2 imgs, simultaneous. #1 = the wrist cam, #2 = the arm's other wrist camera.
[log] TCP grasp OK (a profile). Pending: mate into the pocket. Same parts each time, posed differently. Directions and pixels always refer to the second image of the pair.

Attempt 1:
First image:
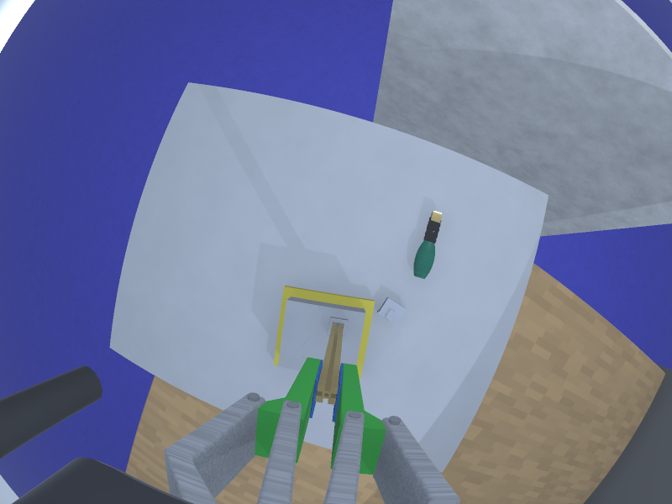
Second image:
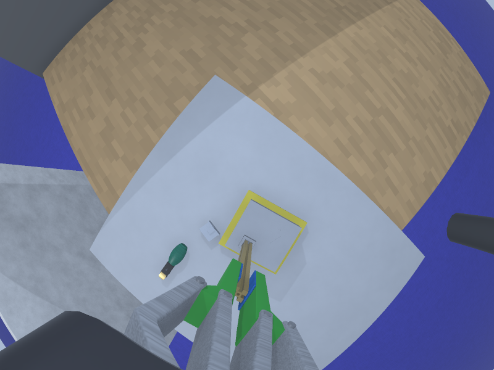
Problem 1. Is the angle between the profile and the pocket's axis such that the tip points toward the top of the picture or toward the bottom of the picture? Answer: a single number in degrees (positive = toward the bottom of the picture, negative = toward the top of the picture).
0

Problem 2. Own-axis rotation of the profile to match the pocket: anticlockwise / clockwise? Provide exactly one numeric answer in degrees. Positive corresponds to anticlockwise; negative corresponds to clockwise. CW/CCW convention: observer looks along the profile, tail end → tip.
0

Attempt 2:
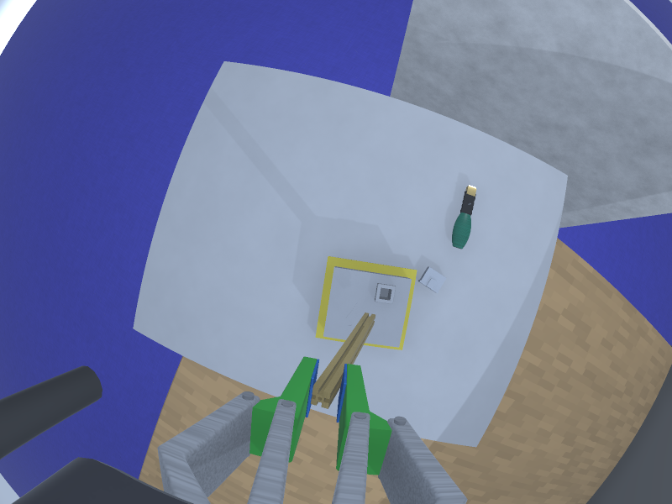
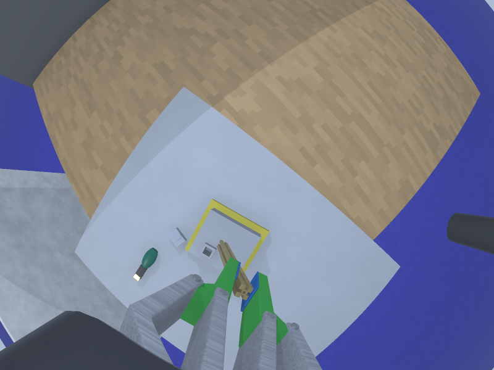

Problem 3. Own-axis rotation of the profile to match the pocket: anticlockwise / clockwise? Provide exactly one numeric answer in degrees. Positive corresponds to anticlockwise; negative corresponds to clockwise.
0

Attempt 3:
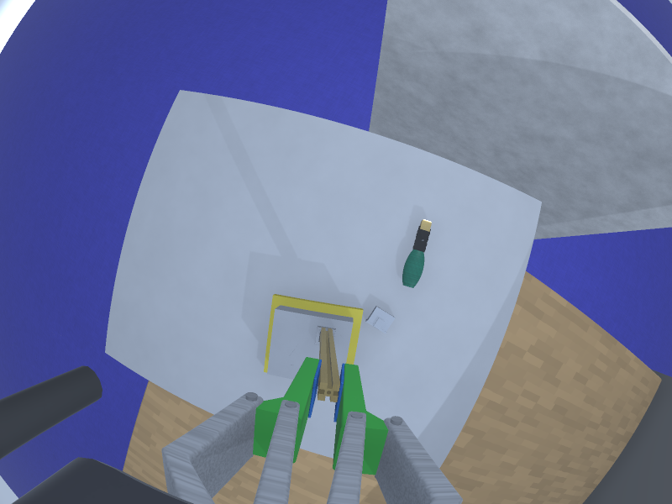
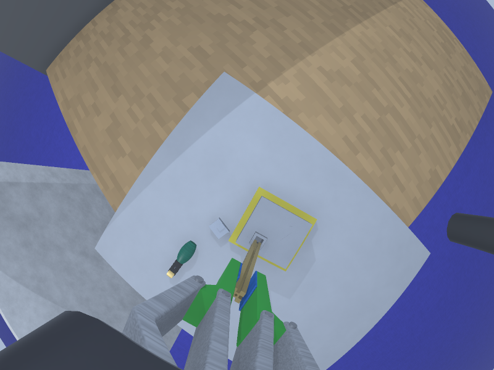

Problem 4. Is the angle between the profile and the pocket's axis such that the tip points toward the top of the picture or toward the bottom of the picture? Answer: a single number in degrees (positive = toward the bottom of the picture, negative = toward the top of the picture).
0

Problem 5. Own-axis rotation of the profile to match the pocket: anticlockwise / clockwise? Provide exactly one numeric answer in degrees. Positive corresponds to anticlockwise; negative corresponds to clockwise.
0

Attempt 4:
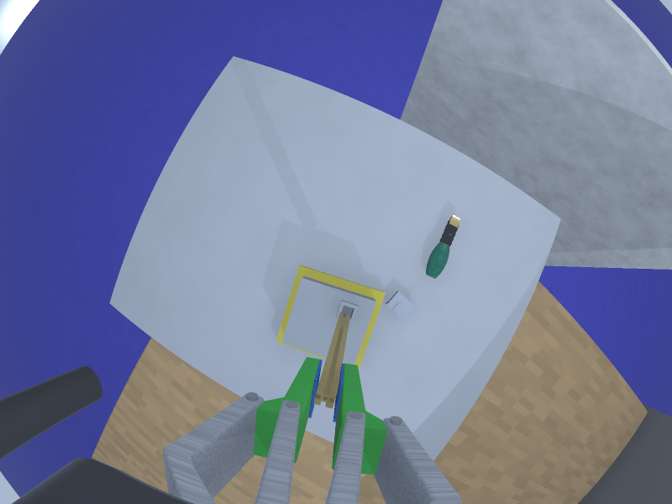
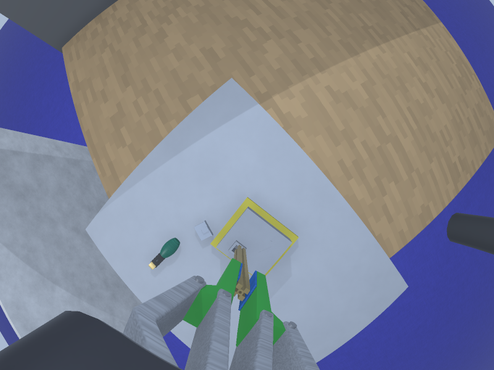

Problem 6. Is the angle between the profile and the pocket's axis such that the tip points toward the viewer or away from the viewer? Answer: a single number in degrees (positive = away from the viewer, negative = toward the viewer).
+5

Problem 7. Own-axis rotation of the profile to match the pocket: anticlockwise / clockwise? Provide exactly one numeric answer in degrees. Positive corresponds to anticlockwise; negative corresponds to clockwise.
-3
